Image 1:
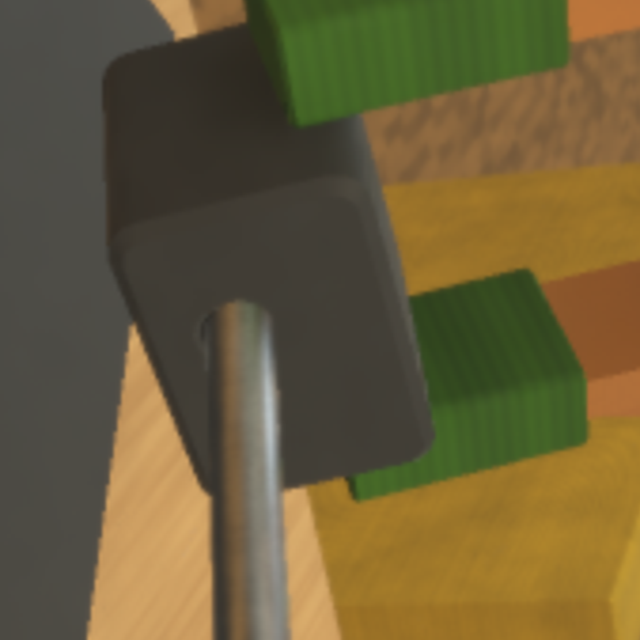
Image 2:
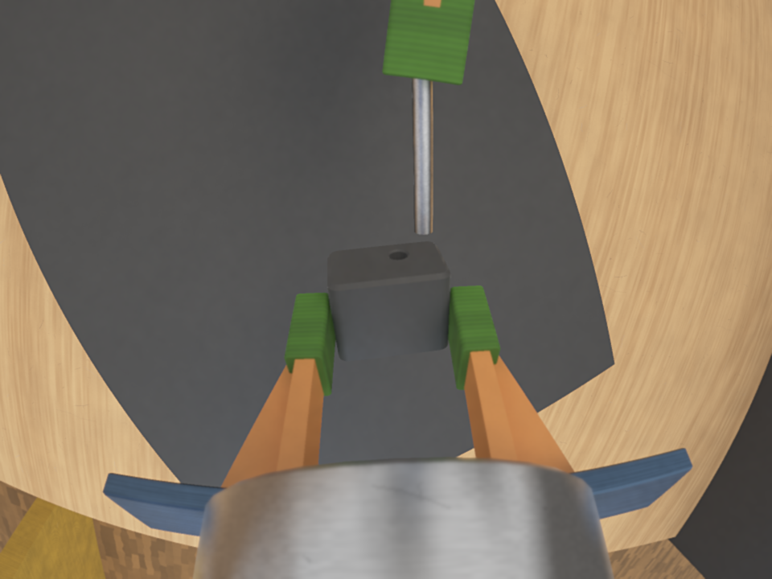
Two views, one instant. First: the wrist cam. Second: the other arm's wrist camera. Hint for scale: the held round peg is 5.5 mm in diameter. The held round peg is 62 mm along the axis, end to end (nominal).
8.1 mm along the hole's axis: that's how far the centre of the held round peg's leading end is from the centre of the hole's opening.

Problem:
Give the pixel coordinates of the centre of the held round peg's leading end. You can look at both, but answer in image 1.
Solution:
(240,327)
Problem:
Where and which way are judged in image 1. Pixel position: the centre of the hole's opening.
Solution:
(232,334)
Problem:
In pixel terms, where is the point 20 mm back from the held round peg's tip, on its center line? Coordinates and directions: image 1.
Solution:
(246,500)
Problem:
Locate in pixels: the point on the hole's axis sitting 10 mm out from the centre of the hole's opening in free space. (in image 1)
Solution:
(240,412)
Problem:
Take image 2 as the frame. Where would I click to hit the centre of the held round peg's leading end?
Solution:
(423,230)
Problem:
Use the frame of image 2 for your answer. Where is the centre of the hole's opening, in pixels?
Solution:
(398,254)
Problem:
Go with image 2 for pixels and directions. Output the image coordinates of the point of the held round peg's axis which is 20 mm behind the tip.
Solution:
(423,165)
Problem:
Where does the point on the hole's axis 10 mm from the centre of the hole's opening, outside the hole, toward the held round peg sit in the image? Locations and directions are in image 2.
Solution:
(396,224)
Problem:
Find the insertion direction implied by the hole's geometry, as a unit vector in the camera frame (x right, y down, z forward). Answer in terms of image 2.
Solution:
[0.06, 0.84, 0.54]
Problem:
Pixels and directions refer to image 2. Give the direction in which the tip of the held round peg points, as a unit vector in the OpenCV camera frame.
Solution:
[0.04, 0.86, 0.51]
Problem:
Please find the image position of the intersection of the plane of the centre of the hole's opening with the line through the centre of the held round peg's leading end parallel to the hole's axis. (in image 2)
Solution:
(423,255)
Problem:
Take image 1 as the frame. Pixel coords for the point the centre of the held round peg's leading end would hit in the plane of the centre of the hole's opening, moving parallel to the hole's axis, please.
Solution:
(233,265)
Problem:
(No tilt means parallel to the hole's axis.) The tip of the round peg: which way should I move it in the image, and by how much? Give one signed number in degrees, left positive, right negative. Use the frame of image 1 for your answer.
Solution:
2°
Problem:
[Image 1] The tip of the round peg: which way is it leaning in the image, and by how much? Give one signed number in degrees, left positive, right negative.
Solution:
-2°
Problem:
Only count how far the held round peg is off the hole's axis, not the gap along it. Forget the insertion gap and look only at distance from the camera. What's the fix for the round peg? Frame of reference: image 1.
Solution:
Move it away from the camera.
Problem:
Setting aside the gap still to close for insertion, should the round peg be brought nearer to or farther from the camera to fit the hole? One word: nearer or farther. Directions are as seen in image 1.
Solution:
farther
